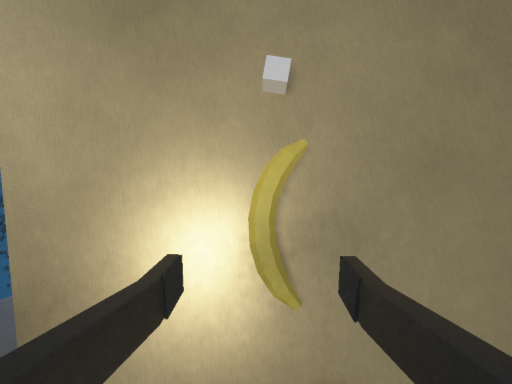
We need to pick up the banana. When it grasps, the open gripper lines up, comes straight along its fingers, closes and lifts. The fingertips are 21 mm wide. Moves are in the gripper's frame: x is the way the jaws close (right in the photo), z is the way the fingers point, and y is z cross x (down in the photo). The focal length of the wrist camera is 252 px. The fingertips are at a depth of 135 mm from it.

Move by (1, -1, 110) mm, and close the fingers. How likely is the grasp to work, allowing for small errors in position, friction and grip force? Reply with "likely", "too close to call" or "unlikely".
likely

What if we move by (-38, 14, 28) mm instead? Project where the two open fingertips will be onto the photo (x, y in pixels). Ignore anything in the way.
(140, 272) and (266, 273)

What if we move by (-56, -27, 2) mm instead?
(78, 221) and (233, 222)

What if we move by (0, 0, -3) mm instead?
(181, 275) and (340, 277)

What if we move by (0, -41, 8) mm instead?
(184, 195) and (338, 196)

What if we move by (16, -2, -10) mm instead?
(209, 279) and (378, 282)

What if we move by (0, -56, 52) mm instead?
(202, 163) and (320, 164)

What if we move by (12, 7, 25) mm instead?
(214, 265) and (345, 266)

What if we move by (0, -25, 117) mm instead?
(218, 193) and (303, 193)
